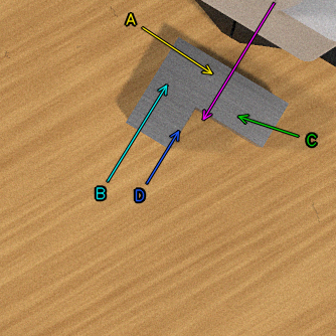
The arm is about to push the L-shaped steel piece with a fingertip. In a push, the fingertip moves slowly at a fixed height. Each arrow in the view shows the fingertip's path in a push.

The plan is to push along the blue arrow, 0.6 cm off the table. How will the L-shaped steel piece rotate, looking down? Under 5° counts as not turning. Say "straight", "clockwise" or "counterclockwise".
straight
